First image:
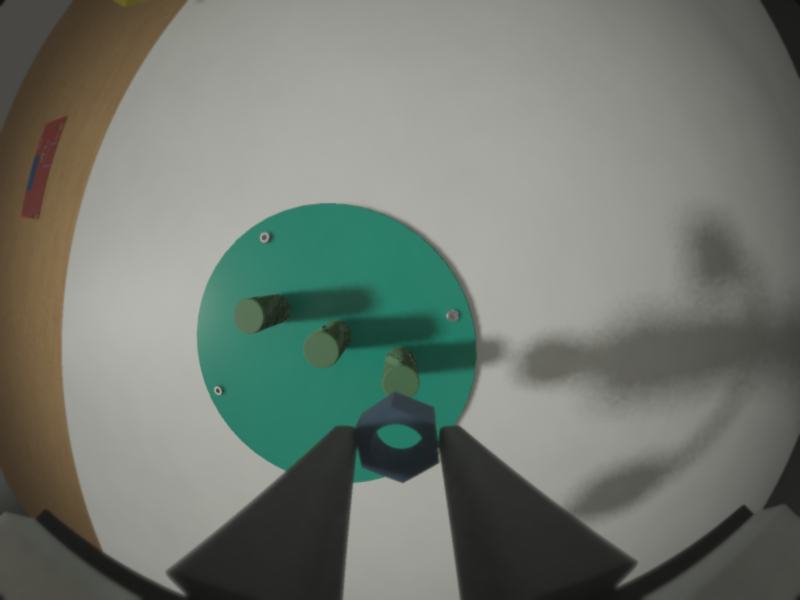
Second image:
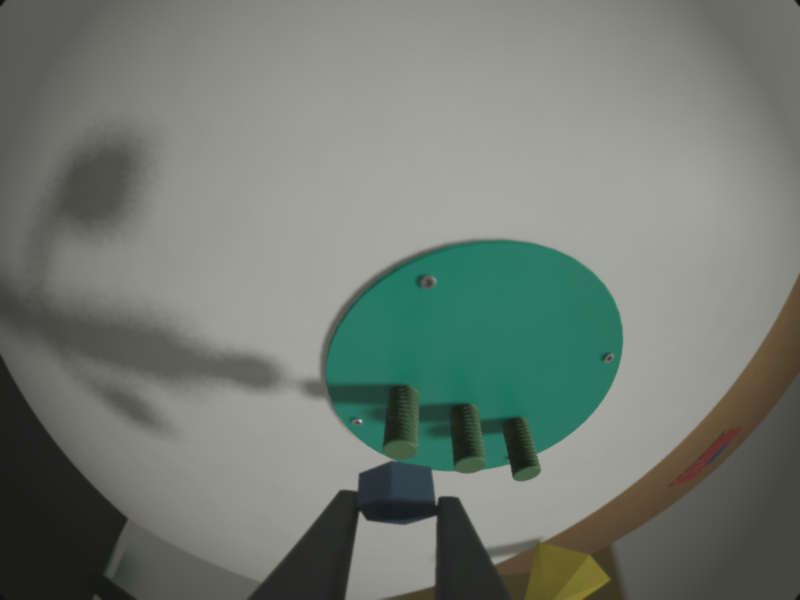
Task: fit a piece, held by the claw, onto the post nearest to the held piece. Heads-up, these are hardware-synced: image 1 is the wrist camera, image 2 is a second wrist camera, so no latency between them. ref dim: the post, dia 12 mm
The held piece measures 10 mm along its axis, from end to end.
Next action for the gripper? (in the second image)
Swing the piece's tail end 5 degrees left, pivoting on its leading end. Move the piece 7.8 mm farther from the camera. Then slide it straight on.
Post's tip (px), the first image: x=400, y=383
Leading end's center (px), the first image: x=400, y=428
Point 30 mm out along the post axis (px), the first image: x=402, y=429
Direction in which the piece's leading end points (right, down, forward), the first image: [0.07, -0.07, 0.99]
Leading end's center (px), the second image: x=397, y=479
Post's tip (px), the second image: x=400, y=451
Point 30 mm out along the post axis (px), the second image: x=393, y=537
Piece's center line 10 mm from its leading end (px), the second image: x=398, y=511
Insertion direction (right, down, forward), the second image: [0.05, -0.48, 0.87]
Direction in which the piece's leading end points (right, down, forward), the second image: [-0.03, -0.48, 0.88]
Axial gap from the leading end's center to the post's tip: 14.7 mm
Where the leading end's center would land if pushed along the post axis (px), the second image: x=400, y=437
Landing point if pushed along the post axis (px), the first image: x=399, y=406

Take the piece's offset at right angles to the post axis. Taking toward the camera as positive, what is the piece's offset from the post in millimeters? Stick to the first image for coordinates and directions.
-7.8 mm

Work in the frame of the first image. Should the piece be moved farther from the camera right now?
No
